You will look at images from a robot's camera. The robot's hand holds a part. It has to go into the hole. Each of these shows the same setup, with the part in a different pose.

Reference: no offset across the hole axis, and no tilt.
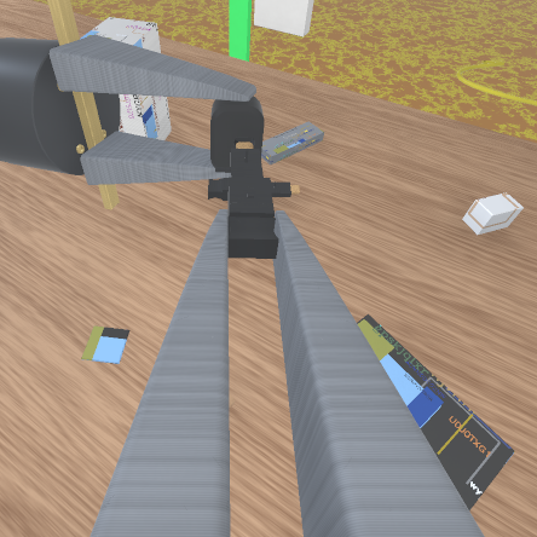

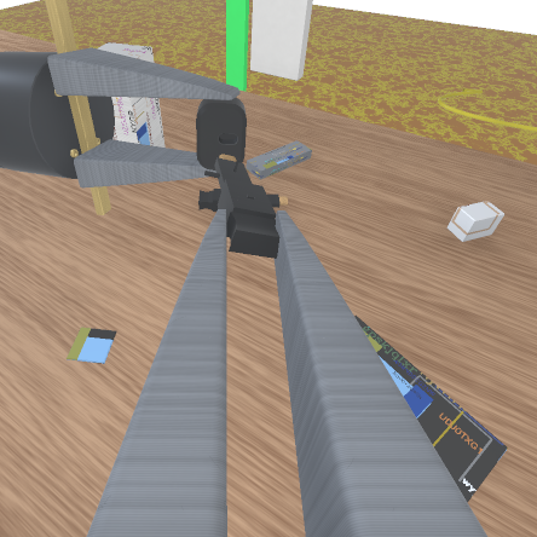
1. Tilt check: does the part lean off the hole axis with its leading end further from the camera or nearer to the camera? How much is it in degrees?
0 degrees
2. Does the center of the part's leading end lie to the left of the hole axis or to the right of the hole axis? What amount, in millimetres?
left, 0.5 mm
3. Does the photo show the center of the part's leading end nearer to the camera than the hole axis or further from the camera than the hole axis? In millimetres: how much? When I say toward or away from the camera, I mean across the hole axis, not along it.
further, 4.5 mm
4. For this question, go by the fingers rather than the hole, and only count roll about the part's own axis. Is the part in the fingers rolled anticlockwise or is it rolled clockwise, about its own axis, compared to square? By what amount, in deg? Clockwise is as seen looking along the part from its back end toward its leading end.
clockwise, 14 degrees
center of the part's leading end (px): (227, 158)

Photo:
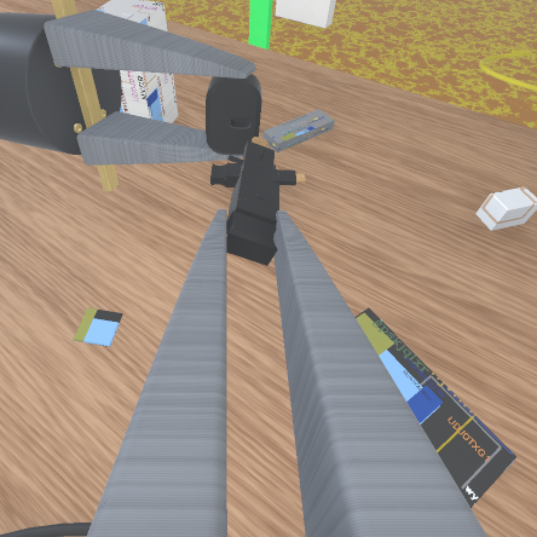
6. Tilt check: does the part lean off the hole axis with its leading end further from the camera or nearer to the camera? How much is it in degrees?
nearer, 1 degree
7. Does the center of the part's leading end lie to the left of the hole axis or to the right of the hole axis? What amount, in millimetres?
right, 8.7 mm
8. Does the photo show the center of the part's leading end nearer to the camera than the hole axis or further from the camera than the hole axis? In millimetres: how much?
further, 7.9 mm
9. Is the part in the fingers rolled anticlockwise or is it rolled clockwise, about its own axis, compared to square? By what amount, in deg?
clockwise, 17 degrees
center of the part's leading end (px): (260, 141)

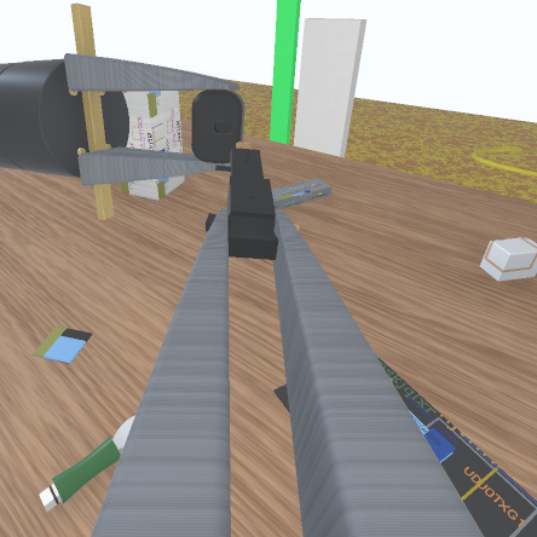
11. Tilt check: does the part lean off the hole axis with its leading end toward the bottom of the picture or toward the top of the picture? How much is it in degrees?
up, 18 degrees
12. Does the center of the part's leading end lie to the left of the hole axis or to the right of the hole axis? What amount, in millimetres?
right, 11.0 mm
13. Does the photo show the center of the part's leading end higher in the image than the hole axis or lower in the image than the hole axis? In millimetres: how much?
lower, 6.5 mm
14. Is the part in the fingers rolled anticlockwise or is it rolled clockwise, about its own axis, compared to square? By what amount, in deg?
clockwise, 4 degrees
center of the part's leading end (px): (244, 145)

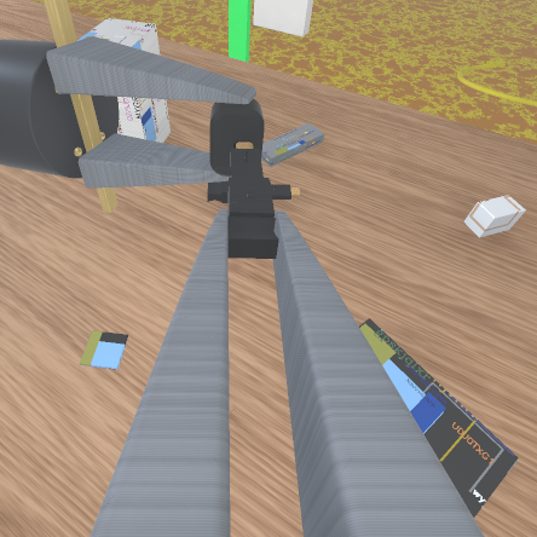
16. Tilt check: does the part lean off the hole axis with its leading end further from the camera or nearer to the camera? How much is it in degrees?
0 degrees
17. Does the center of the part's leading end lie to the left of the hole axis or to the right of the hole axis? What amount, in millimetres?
right, 0.2 mm
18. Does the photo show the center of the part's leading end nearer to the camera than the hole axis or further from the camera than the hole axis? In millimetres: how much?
nearer, 0.1 mm
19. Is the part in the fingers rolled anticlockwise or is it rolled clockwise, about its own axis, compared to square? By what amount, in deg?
0 degrees
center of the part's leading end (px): (244, 145)

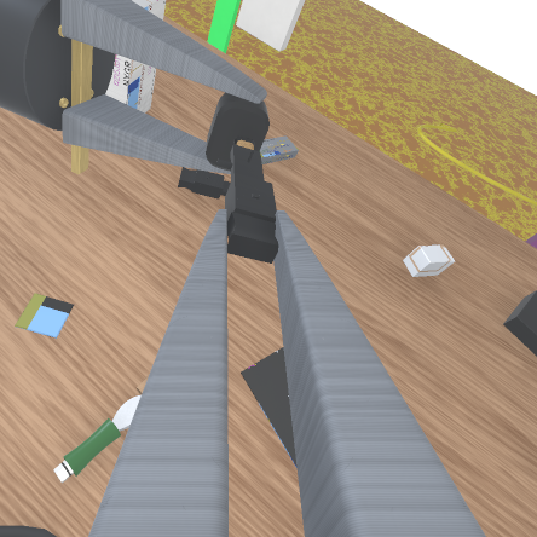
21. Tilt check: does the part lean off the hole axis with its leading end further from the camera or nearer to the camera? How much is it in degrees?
0 degrees
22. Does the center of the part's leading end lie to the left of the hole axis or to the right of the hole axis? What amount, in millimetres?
right, 0.3 mm
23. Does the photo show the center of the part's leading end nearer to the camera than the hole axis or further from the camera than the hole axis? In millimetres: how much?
nearer, 0.3 mm
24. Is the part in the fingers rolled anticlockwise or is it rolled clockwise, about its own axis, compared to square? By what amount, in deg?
clockwise, 16 degrees
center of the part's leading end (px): (245, 145)

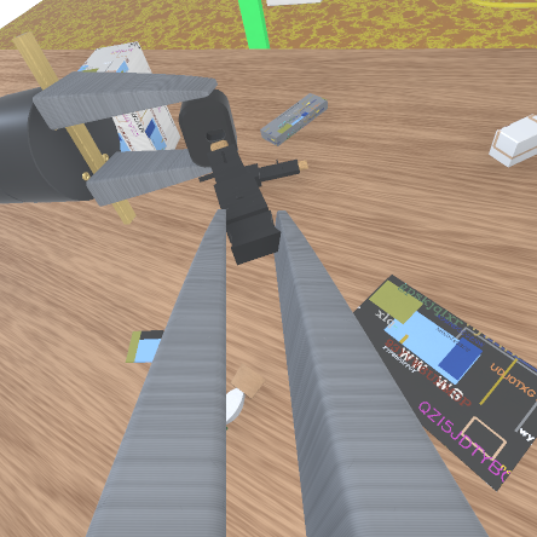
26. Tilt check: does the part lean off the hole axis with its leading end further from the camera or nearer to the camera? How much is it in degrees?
further, 1 degree
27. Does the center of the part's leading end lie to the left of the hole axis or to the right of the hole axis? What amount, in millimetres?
right, 1.7 mm
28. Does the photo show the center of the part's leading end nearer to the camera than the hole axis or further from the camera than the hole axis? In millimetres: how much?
nearer, 1.5 mm
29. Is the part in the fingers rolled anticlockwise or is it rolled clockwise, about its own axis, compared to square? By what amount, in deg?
anticlockwise, 17 degrees
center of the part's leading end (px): (218, 145)

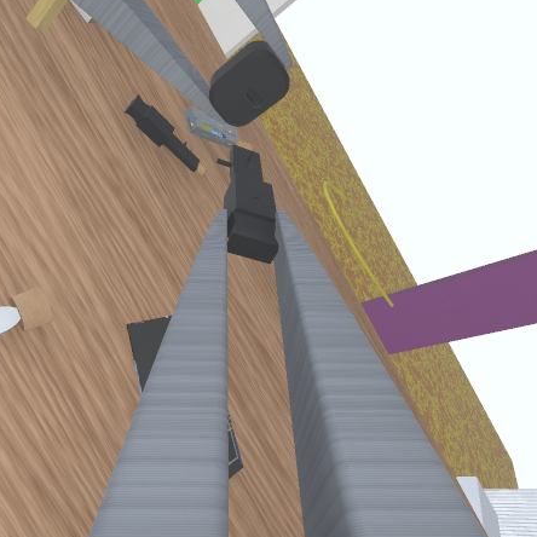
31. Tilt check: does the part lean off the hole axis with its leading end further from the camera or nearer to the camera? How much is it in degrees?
further, 1 degree
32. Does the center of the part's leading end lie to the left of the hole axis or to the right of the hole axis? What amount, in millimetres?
left, 7.2 mm
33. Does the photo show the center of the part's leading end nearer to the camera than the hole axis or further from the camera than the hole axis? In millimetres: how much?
further, 17.9 mm
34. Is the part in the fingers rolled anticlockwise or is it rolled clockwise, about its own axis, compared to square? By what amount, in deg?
clockwise, 19 degrees
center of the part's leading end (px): (244, 145)
